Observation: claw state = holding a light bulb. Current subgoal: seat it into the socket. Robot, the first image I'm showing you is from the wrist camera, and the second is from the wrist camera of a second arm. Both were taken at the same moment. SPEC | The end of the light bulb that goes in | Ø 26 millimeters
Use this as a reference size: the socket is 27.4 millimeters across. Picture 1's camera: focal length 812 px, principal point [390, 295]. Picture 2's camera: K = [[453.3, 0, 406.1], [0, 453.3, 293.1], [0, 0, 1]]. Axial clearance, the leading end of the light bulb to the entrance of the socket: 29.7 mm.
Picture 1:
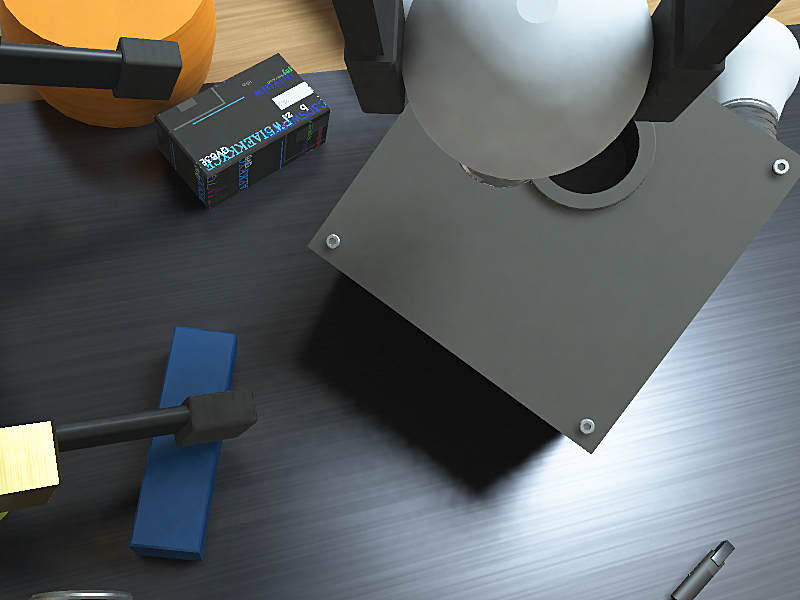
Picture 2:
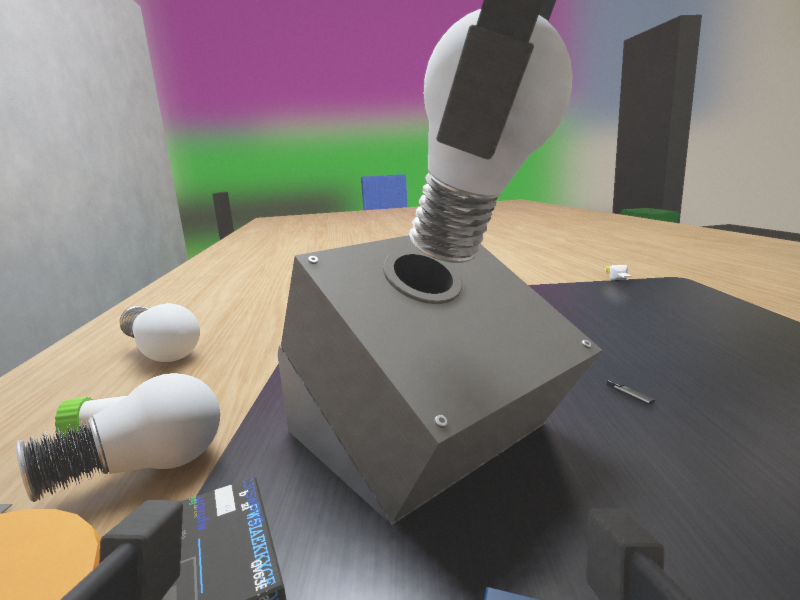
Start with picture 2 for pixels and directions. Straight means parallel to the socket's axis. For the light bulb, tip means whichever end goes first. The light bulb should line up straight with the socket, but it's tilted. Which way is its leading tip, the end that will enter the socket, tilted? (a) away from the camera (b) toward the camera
b
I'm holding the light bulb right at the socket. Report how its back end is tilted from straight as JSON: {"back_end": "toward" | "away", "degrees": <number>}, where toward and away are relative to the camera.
{"back_end": "away", "degrees": 4}
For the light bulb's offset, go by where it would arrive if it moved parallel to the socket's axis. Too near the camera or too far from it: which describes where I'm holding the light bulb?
Too near the camera.
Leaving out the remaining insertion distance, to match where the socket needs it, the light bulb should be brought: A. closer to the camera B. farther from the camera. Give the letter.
B
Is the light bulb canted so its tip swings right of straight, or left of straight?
Right
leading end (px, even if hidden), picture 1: [503, 136]
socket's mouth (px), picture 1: [587, 143]
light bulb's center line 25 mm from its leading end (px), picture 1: [511, 105]
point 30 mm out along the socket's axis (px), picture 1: [598, 117]
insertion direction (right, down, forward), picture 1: [0.15, 0.02, 0.99]
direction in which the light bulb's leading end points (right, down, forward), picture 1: [0.07, 0.07, 0.99]
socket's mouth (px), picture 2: [423, 273]
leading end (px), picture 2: [442, 245]
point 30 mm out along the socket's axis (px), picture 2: [445, 215]
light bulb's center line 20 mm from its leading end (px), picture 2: [460, 194]
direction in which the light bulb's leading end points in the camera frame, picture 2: [-0.25, 0.80, 0.55]
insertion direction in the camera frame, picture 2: [-0.27, 0.74, 0.61]
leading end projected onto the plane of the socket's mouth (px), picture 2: [418, 304]
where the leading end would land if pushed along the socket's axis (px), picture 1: [504, 160]
